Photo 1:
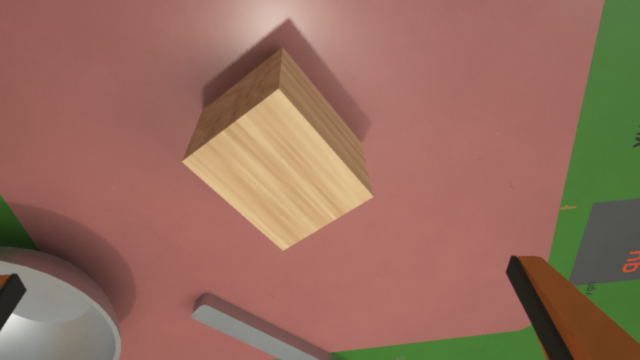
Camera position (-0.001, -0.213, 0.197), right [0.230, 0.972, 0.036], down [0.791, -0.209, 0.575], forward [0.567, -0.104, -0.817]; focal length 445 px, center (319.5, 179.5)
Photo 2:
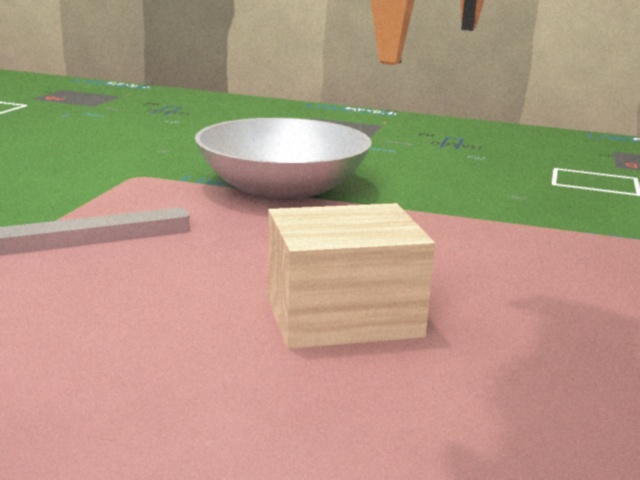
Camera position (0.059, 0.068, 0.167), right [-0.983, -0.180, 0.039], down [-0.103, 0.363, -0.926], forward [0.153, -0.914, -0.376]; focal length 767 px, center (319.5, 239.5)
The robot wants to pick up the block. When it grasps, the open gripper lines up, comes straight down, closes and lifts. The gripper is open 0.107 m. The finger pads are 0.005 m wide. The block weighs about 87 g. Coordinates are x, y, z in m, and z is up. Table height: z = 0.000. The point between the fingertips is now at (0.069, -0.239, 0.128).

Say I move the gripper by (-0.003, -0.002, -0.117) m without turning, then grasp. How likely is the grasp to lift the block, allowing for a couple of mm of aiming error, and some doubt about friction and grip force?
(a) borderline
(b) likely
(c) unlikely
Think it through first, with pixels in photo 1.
Open fingertips: (154, 71) and (401, 64)
Their height above the table: 0.010 m
Way in: clear.
The fingers overlap it by 0.035 m from their tips.
They meet a corner or a slope.
That's too steep for friction to hold.
Answer: c
